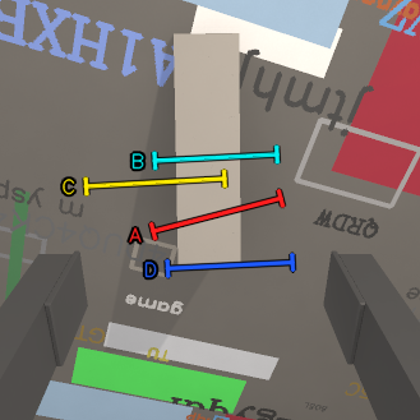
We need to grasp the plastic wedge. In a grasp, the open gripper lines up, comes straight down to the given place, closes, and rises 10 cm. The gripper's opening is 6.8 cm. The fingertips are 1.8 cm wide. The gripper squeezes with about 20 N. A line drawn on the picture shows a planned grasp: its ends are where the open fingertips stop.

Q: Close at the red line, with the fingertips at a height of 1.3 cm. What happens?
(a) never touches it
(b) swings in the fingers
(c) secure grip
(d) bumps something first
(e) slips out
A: c
